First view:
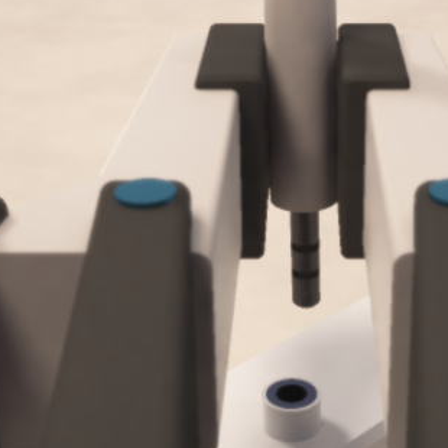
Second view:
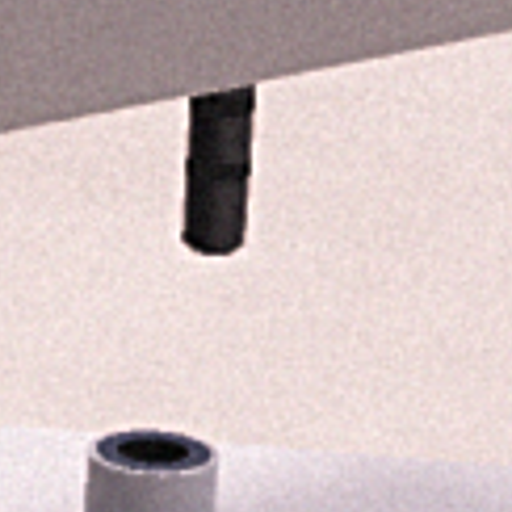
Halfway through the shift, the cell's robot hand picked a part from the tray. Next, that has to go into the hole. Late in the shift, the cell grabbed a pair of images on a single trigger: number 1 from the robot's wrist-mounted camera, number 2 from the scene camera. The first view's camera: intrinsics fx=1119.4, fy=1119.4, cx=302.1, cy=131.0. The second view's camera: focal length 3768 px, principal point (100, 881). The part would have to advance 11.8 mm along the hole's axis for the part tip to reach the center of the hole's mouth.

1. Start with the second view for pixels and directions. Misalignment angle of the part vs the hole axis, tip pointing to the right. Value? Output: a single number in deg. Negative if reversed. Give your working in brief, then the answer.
Tip at (212, 250)
10 mm back along its center line: (224, 66)
If it were straight, that would be at (225, 67)
The difference has a component of 0.7 px to the left
At about 18.91 px/mm, that's 0.7 / 18.91 = 0.0 mm
Its upper end leans asin(0.0 / 10) = 0° that way
=> 0
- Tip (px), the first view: (306, 303)
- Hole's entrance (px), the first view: (291, 393)
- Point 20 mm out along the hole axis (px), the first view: (291, 249)
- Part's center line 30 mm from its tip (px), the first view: (301, 68)
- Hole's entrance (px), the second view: (153, 451)
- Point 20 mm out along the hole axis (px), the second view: (175, 96)
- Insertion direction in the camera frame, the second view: [-0.05, 0.89, 0.45]
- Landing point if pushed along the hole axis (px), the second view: (198, 455)
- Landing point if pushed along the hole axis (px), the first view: (306, 385)
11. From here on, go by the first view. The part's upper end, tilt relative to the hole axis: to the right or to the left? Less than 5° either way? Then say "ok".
ok
